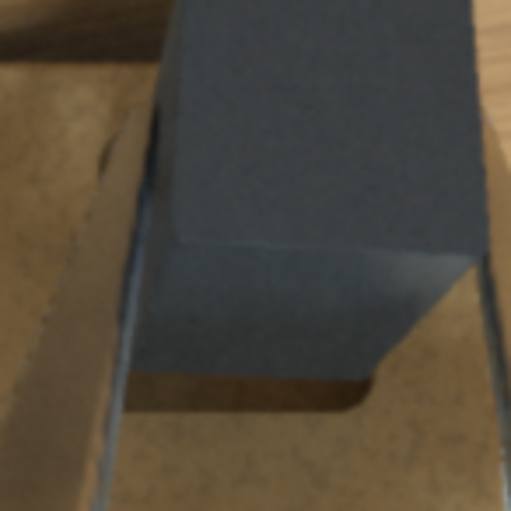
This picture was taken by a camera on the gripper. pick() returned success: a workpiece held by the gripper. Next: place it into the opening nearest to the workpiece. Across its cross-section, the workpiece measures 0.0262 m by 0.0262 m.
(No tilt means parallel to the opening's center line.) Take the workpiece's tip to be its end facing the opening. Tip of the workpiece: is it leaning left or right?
Left.

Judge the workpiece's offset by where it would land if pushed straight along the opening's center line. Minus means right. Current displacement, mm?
-2.4 mm

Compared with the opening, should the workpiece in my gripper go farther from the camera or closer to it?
It should go farther from the camera.

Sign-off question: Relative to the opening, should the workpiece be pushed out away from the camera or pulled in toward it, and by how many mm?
Out away from the camera, 1.3 mm

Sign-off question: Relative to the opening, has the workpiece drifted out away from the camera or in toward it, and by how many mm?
In toward the camera, 1.3 mm
